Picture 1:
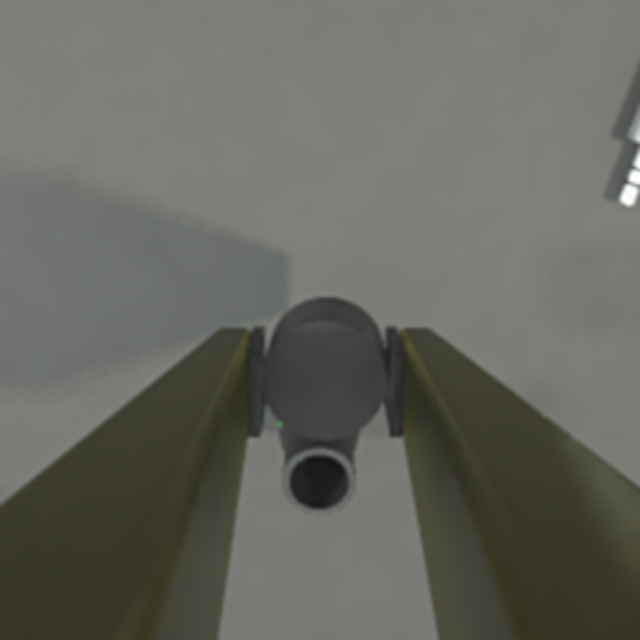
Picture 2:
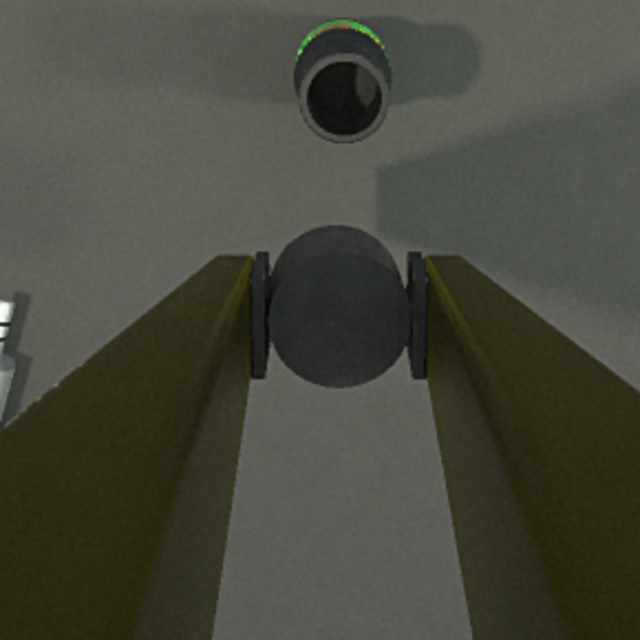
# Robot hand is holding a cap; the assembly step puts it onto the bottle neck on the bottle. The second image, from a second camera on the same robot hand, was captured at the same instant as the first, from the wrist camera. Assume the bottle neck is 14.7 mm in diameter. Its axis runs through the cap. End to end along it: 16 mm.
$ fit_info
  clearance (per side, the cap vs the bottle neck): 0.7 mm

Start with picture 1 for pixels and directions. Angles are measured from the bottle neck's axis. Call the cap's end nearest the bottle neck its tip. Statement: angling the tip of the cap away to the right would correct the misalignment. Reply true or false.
false
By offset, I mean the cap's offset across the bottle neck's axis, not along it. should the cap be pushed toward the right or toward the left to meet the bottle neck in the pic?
toward the left
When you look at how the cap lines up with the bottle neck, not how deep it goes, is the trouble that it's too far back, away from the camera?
No
